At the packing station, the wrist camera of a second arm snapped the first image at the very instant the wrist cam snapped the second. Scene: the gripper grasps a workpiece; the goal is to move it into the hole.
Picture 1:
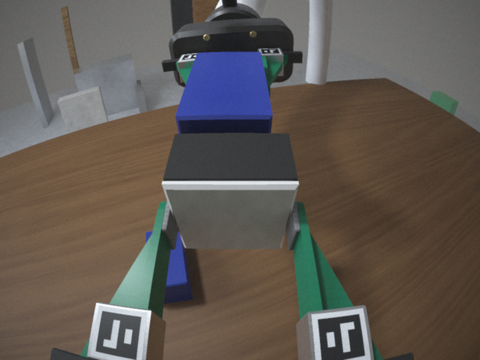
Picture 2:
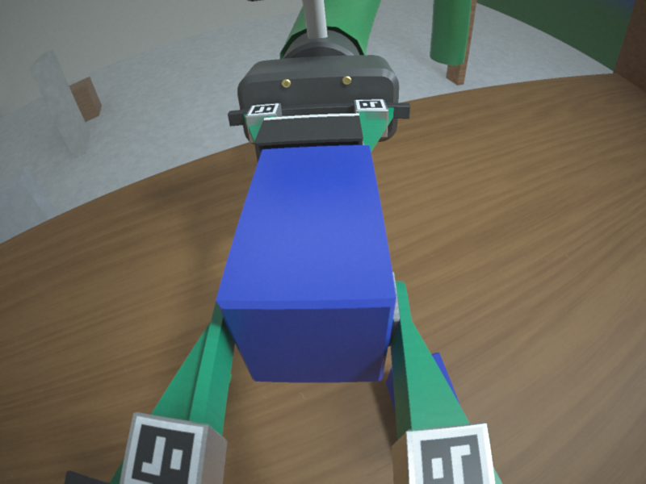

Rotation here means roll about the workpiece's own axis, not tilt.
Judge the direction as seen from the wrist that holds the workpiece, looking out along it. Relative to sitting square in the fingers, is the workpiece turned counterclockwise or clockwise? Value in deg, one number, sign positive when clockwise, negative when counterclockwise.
-4
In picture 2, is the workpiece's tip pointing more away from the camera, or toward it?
away
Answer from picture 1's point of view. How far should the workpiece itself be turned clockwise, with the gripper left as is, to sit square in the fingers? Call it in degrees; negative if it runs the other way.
-4
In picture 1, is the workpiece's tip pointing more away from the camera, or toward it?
toward
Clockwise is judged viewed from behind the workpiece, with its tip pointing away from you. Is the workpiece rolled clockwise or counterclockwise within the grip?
counterclockwise
